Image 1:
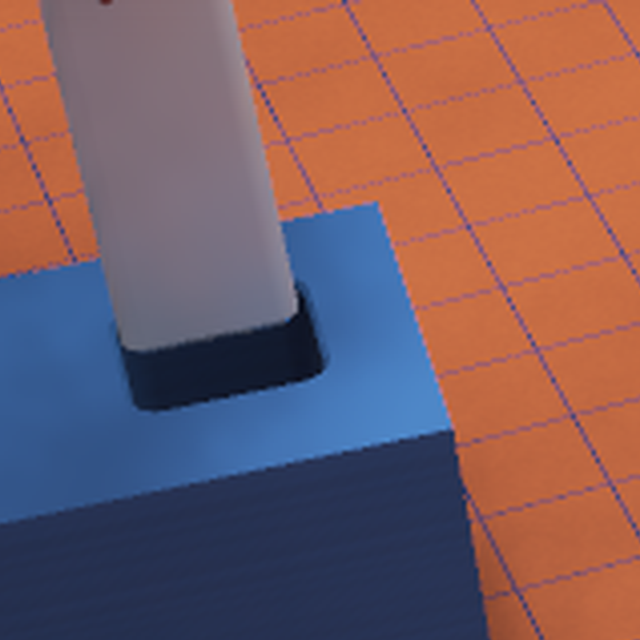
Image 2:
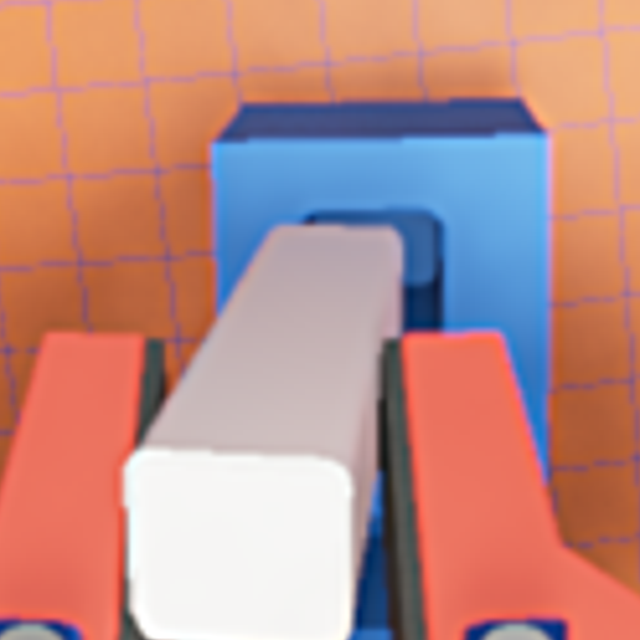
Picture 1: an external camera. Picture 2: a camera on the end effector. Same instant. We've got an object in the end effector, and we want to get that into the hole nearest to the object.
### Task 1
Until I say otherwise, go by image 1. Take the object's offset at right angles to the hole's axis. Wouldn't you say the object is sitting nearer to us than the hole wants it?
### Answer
No
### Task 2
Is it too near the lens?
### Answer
No
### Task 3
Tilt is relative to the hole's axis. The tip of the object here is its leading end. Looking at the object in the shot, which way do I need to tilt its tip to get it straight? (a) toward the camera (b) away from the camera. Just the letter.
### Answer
b
